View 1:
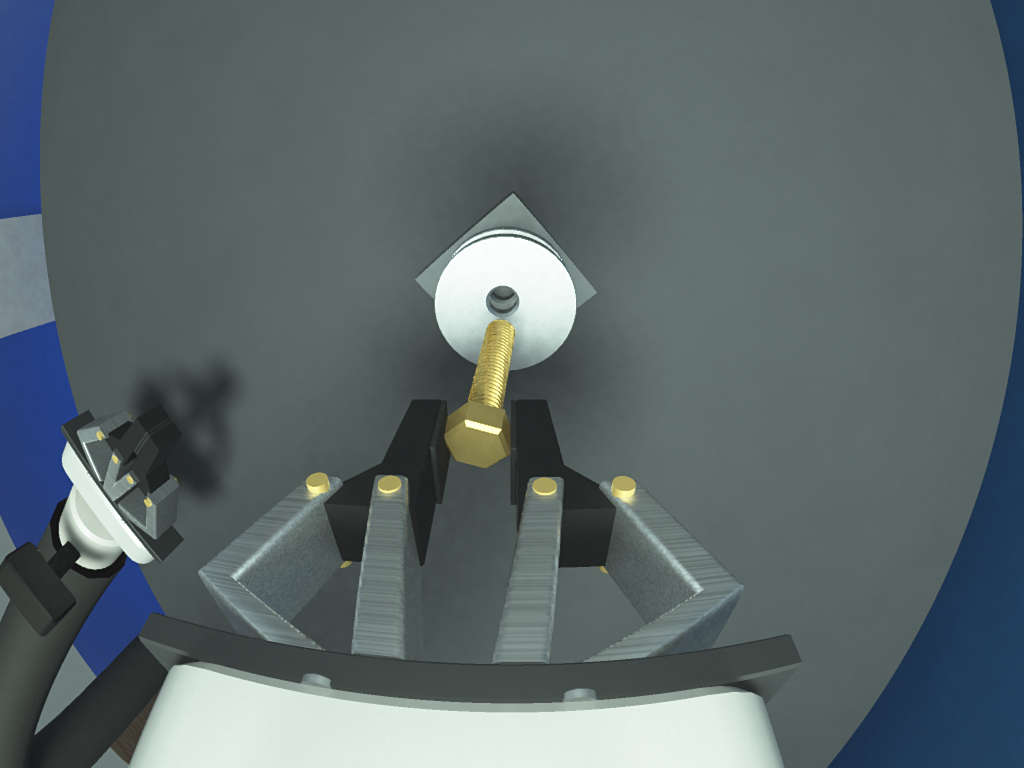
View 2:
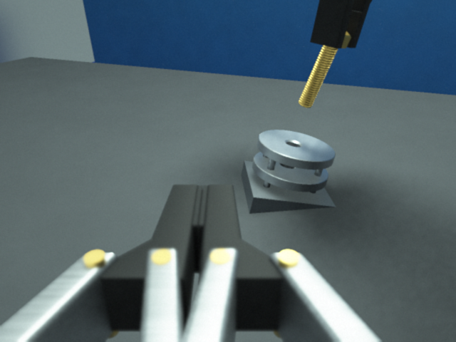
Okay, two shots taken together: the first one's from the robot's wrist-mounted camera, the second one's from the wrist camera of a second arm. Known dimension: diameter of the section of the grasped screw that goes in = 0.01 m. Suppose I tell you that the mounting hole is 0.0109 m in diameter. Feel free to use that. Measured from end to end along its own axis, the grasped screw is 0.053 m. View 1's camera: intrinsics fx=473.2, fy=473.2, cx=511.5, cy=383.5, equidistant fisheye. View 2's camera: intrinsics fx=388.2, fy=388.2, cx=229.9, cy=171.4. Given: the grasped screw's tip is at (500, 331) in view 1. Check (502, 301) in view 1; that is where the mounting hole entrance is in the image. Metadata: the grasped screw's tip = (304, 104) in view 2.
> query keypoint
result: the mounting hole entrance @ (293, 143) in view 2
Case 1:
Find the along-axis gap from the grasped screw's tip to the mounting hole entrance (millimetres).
29.6
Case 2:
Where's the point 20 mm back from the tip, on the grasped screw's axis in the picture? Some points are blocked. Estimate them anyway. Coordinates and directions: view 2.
(316, 78)
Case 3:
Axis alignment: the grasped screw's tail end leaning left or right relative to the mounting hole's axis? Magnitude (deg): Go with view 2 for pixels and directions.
9° right
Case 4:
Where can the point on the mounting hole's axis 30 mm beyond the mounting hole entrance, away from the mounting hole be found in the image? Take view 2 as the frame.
(304, 103)
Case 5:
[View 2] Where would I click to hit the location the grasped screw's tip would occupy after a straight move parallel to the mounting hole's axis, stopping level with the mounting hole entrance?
(294, 143)
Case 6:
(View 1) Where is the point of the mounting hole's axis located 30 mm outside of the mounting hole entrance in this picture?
(500, 329)
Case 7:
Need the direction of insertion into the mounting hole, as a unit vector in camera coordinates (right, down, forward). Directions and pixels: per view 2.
[-0.17, 0.89, 0.43]
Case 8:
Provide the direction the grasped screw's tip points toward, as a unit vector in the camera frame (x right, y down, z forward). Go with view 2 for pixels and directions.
[-0.27, 0.76, 0.59]
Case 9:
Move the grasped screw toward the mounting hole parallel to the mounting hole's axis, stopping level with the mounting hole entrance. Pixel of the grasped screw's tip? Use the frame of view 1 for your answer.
(502, 303)
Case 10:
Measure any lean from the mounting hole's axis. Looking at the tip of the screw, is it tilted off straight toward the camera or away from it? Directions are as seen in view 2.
Away
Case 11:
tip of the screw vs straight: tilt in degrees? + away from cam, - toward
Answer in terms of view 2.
+10°
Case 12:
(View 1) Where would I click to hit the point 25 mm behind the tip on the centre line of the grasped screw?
(490, 378)
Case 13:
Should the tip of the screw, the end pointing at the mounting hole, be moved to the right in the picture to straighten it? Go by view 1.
No
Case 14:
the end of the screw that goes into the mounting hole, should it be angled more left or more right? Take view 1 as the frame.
left
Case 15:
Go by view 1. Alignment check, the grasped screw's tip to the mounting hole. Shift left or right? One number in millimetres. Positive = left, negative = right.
0.0
